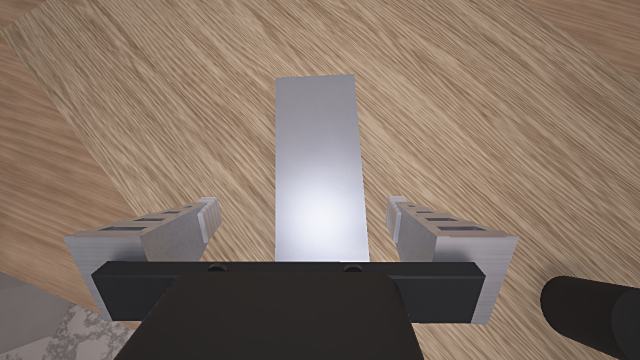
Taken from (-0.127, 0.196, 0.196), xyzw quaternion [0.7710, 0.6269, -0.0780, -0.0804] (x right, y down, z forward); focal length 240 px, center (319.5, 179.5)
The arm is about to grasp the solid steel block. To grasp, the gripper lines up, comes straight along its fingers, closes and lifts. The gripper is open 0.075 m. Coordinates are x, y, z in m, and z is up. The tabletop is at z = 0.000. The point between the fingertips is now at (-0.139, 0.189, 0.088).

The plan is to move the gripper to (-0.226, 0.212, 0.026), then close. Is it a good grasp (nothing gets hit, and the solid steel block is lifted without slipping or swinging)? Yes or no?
No

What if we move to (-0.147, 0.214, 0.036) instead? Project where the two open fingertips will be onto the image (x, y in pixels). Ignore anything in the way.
(289, 199) and (401, 198)

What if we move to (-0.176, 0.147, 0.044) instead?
(181, 174) and (293, 174)
